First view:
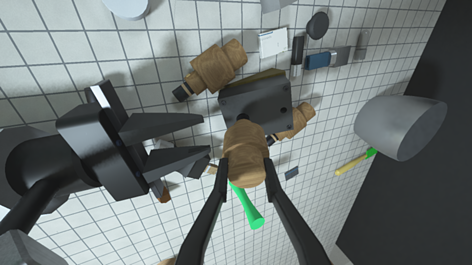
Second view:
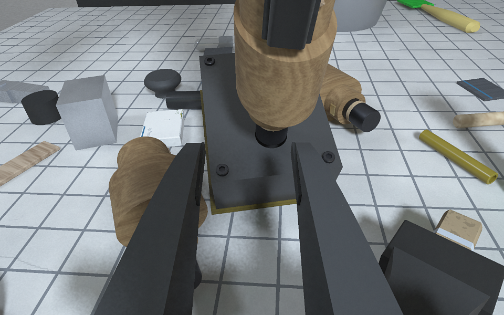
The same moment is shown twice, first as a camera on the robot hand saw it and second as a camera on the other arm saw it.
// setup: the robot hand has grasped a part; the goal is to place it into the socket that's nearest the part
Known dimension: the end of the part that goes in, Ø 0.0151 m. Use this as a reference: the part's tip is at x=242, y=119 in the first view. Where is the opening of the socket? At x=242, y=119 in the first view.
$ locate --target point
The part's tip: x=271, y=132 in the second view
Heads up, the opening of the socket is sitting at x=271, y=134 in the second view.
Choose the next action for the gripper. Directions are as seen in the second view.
It's lined up and straight, so push it straight in.

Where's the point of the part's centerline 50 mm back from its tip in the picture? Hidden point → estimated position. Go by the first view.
x=244, y=146

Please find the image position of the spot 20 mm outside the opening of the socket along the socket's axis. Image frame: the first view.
x=243, y=128

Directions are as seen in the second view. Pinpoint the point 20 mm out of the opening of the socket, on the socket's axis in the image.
x=274, y=108

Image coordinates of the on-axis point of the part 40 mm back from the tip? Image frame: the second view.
x=278, y=73

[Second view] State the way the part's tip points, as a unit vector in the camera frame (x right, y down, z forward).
[-0.01, 0.50, 0.86]

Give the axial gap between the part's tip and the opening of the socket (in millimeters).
1.6 mm

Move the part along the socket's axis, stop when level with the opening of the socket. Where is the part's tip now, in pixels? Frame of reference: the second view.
x=270, y=134

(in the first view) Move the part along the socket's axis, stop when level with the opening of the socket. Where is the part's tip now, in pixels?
x=242, y=119
